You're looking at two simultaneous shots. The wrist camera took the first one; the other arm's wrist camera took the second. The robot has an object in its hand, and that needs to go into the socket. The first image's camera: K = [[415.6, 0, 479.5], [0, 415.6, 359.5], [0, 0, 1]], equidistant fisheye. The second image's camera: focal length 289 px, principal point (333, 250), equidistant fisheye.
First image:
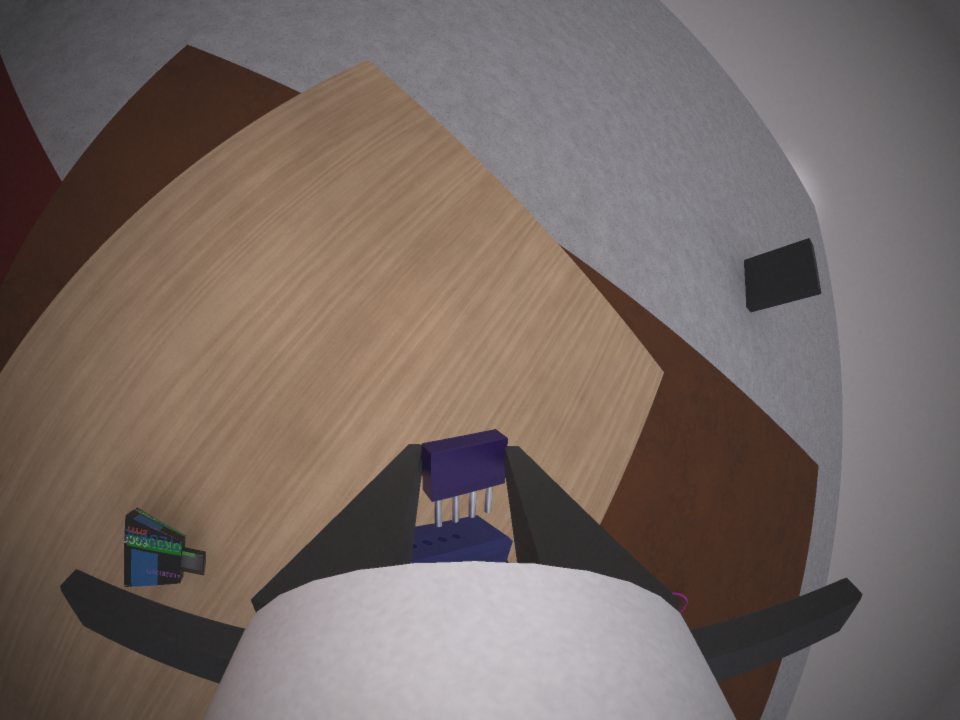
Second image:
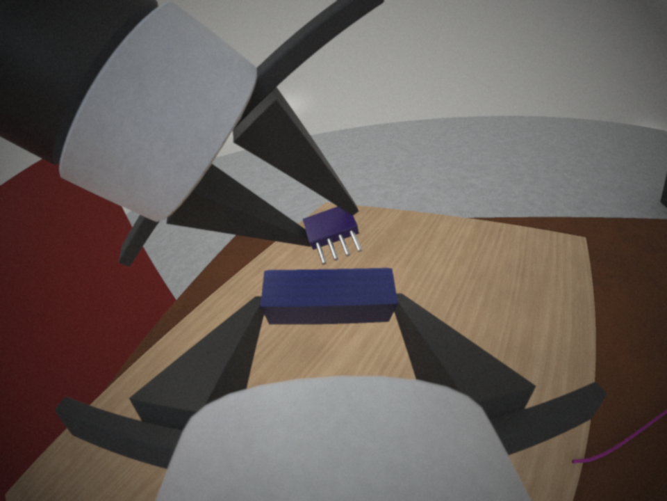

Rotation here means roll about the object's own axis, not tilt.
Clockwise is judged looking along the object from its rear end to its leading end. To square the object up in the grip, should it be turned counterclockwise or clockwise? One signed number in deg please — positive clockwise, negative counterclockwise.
27
